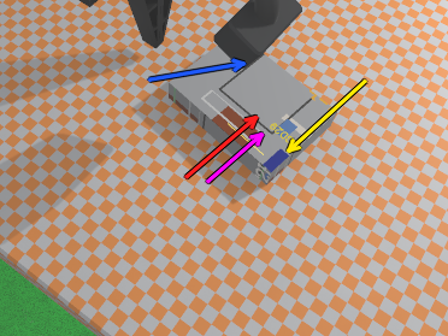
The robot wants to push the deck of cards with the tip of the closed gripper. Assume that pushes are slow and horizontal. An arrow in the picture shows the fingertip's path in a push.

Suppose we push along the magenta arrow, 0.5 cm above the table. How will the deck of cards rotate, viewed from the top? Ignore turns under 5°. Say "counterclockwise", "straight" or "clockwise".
counterclockwise
